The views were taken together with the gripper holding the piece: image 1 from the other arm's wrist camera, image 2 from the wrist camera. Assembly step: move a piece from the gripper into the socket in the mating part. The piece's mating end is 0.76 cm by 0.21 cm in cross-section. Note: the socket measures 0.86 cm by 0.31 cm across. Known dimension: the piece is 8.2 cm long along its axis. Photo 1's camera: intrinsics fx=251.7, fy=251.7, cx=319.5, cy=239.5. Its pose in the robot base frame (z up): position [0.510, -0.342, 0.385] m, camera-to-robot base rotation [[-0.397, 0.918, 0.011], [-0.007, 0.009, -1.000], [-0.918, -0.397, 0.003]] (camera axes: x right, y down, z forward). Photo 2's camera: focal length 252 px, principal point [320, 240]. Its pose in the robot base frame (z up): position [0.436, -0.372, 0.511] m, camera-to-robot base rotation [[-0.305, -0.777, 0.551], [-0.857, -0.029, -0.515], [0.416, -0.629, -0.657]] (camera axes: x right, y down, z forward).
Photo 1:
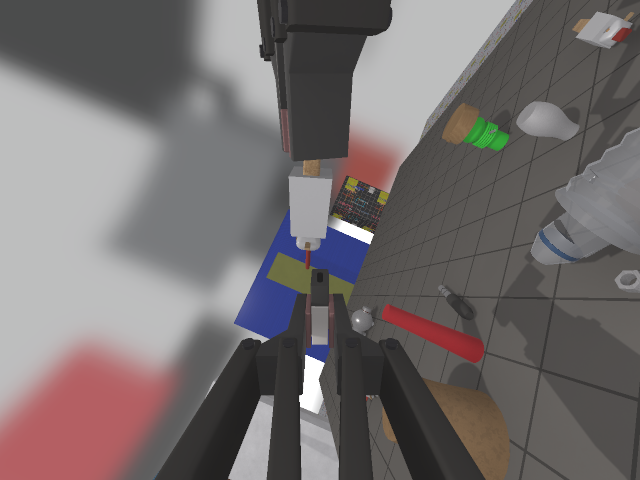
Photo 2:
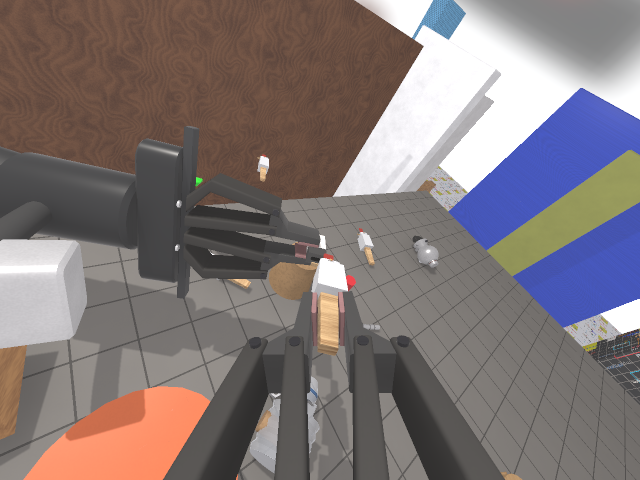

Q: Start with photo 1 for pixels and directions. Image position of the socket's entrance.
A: [320, 277]
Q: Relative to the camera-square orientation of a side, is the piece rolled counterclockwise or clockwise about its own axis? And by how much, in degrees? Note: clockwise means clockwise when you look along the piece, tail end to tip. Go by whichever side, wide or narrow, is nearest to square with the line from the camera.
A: Clockwise, 3°
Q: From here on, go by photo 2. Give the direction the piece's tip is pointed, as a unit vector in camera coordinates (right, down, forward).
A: [0.03, -0.45, 0.89]
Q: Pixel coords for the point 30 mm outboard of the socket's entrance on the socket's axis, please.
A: [316, 281]
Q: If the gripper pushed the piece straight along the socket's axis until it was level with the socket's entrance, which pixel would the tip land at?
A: [328, 254]
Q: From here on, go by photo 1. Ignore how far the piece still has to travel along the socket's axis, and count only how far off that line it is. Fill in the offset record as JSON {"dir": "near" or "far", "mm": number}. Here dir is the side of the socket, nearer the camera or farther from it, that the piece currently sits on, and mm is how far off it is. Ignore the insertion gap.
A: {"dir": "far", "mm": 8}
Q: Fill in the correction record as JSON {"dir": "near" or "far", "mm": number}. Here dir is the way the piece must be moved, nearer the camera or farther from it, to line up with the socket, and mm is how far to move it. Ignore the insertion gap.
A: {"dir": "near", "mm": 8}
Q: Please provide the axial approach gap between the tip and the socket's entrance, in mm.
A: 2 mm
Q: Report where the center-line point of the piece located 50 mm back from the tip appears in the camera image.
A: [312, 168]
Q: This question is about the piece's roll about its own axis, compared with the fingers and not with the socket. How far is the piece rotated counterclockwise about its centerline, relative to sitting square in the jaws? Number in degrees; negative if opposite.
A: -18
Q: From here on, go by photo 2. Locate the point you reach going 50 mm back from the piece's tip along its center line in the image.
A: [328, 301]
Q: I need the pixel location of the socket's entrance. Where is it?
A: [316, 259]
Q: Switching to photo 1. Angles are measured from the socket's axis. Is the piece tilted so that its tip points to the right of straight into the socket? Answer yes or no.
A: no
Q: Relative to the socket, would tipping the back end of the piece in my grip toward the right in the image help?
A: No
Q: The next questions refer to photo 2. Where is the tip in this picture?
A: [328, 255]
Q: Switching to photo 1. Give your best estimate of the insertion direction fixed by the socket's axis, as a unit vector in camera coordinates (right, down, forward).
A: [0.00, 0.89, 0.45]
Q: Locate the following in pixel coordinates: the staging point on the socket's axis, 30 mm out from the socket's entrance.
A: [319, 220]
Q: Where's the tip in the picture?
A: [307, 265]
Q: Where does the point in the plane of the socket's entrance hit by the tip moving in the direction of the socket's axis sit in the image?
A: [307, 268]
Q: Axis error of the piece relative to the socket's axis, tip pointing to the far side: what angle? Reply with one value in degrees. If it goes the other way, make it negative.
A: 2
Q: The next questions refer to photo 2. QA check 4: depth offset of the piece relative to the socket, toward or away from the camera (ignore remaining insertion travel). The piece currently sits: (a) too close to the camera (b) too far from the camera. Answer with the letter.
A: a
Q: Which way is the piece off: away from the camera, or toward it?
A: toward
